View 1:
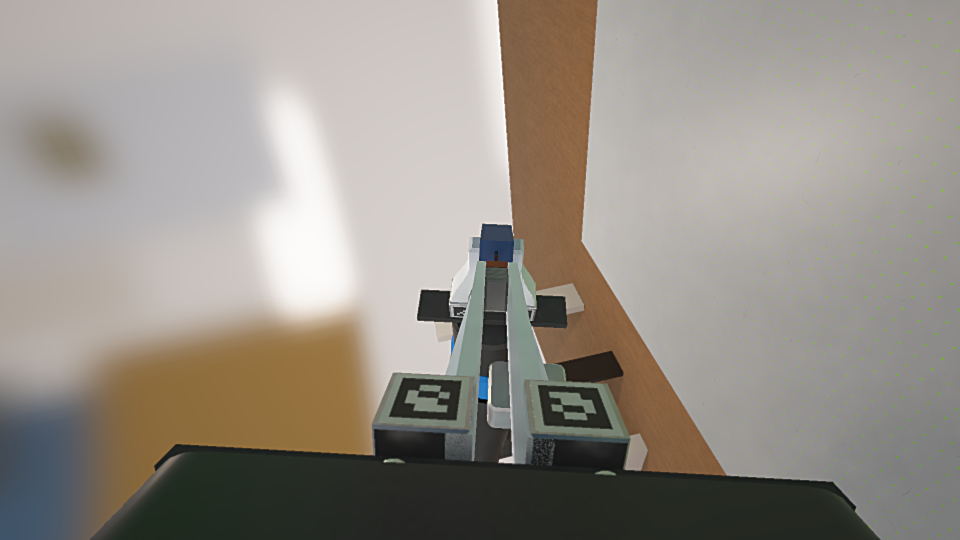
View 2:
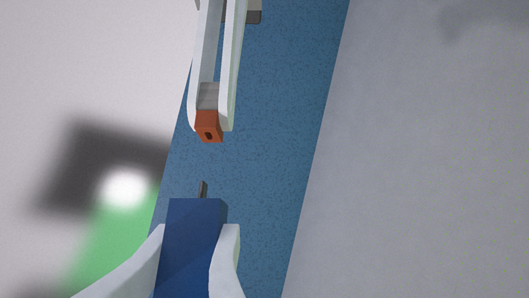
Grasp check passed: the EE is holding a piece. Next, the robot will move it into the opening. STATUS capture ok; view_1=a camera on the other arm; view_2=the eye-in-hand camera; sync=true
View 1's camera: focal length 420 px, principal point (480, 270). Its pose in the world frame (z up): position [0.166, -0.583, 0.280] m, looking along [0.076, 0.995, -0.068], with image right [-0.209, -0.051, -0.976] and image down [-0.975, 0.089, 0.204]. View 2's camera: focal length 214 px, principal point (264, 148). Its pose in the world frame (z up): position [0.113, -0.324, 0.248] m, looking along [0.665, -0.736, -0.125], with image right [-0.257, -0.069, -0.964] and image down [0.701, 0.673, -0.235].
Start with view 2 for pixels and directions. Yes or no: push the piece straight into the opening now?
Yes. It's lined up and straight, so slide it straight in.
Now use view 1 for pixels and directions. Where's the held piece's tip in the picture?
(496, 261)
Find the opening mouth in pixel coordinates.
(496, 275)
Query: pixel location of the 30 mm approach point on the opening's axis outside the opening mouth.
(496, 255)
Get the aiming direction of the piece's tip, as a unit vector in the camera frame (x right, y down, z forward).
[-0.04, 0.33, -0.94]
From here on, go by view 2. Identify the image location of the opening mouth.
(209, 136)
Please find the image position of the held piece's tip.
(203, 183)
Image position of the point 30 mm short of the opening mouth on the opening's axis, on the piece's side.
(201, 207)
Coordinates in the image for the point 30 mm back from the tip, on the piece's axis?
(194, 270)
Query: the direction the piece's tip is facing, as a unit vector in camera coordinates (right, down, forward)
[0.00, -0.92, 0.39]
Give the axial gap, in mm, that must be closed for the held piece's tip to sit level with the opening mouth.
20 mm
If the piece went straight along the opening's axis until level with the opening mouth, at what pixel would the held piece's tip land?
(209, 136)
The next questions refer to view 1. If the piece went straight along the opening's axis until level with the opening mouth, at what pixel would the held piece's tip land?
(496, 275)
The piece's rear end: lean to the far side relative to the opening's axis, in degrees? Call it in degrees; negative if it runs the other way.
0
